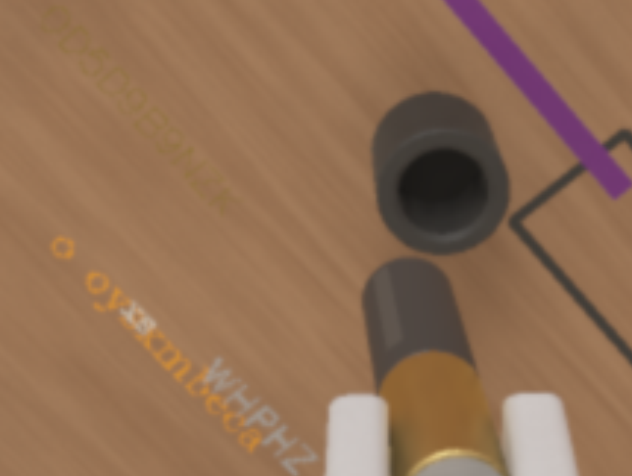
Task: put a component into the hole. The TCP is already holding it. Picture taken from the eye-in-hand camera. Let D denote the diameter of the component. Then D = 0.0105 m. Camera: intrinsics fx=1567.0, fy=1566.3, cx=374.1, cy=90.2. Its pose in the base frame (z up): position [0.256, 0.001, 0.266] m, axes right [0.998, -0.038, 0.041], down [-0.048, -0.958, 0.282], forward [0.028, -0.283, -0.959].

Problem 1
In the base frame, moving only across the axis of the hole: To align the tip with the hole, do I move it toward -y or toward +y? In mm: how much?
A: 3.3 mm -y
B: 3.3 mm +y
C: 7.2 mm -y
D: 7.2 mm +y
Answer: A
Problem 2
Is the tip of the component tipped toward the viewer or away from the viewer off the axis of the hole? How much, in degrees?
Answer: toward, 1°
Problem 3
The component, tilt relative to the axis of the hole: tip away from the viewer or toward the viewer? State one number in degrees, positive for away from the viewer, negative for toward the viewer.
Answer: -1
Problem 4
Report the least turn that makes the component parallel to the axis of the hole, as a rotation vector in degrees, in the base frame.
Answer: [0, -2, 0]
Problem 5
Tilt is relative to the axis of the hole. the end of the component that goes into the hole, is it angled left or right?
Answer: left
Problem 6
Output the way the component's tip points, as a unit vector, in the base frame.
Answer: [-0.04, 0.01, -1.00]
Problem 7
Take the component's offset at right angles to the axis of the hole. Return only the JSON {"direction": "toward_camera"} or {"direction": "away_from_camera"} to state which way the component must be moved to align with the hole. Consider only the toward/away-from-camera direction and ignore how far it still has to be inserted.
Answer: {"direction": "away_from_camera"}
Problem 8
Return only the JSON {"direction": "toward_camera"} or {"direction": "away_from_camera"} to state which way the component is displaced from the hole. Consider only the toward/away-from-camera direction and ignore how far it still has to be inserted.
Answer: {"direction": "toward_camera"}
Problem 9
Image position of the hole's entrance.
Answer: (443, 193)
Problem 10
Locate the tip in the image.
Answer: (407, 298)
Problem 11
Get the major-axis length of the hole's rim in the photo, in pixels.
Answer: 92 px
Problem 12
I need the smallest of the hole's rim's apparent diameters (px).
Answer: 85 px
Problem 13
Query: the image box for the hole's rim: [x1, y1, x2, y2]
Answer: [397, 150, 489, 236]
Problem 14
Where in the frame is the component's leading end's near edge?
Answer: (399, 258)
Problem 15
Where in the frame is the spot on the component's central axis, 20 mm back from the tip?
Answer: (426, 379)
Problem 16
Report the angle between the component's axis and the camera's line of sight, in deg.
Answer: 25°
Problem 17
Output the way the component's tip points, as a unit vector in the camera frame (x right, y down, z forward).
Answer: [-0.08, -0.29, 0.96]
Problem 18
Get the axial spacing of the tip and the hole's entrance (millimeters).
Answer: 42.2 mm
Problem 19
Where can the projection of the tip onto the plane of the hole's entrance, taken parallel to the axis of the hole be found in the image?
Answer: (388, 174)
